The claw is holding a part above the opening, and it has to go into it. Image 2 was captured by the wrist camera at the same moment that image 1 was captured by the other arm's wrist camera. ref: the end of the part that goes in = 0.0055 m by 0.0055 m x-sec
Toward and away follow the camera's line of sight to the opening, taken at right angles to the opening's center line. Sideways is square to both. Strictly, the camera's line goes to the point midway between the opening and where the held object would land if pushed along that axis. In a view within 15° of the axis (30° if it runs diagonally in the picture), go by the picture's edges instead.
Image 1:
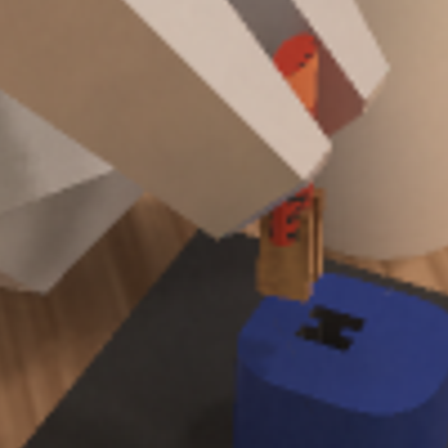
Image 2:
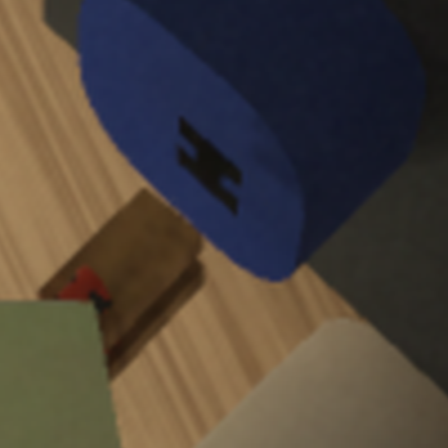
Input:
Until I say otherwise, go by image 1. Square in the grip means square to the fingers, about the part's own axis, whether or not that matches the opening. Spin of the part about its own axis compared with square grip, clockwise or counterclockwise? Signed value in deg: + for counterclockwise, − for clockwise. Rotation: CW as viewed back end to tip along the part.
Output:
6

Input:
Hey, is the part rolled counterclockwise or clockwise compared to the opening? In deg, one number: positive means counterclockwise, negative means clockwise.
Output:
6

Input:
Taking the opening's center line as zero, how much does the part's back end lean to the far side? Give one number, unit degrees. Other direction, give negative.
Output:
1

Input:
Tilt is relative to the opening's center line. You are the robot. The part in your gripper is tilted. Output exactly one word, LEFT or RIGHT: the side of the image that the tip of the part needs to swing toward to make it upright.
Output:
LEFT

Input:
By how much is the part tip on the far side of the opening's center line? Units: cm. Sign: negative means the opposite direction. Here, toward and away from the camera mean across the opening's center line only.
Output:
-0.28

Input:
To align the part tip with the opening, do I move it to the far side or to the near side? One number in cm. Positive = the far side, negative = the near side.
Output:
0.28

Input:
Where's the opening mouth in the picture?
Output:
[330, 328]

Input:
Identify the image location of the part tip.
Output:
[290, 284]

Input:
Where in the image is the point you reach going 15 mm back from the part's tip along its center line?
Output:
[292, 169]

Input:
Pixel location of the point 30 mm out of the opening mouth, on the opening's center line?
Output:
[350, 103]

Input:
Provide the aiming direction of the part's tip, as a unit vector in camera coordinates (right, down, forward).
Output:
[0.02, 0.79, 0.61]

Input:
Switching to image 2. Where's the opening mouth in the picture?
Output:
[208, 166]

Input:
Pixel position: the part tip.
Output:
[175, 233]

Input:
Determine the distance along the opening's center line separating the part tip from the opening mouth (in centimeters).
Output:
0.80 cm

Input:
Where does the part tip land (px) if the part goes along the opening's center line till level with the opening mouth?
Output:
[247, 166]

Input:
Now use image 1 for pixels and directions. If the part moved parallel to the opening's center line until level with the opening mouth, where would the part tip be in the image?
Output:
[286, 340]

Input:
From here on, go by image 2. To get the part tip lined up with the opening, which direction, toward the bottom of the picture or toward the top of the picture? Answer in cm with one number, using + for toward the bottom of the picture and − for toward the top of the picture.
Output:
-0.19
